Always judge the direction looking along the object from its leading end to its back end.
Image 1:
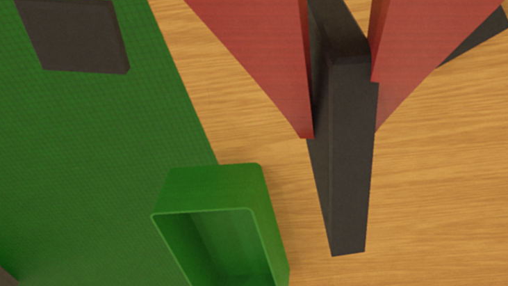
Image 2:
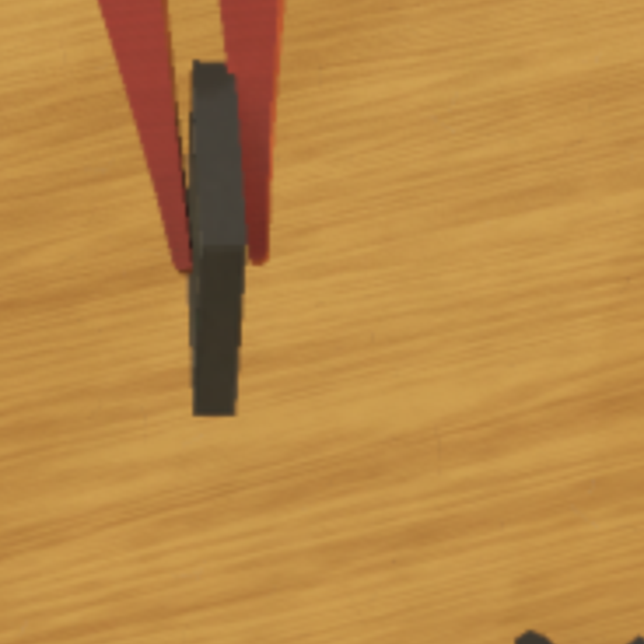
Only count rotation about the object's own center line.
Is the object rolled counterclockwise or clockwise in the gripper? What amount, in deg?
10° clockwise

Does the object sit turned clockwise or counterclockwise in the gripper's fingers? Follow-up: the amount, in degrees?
10° clockwise
